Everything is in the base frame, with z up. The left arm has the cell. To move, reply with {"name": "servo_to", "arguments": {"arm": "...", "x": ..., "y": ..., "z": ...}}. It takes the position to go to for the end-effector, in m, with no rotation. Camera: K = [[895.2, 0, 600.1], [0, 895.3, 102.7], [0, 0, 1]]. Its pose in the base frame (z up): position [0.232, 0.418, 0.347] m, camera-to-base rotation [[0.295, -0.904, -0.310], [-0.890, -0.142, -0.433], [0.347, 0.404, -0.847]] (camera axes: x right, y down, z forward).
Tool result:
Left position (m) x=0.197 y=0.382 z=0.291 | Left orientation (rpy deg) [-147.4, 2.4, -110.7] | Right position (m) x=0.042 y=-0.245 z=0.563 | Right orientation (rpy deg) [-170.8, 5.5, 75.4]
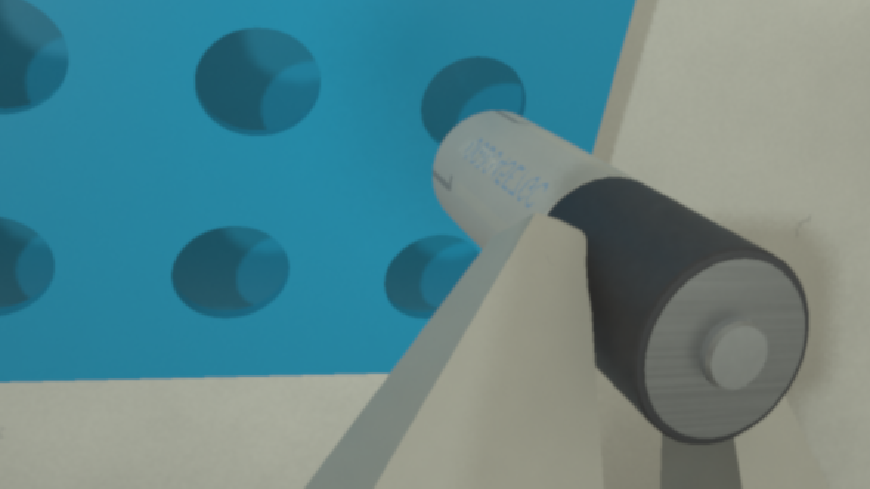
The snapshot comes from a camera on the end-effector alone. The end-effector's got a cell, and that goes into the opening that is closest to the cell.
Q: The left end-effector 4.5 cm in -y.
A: {"name": "servo_to", "arguments": {"arm": "left", "x": 0.197, "y": 0.337, "z": 0.291}}
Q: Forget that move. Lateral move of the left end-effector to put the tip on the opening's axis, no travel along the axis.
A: {"name": "servo_to", "arguments": {"arm": "left", "x": 0.196, "y": 0.378, "z": 0.291}}
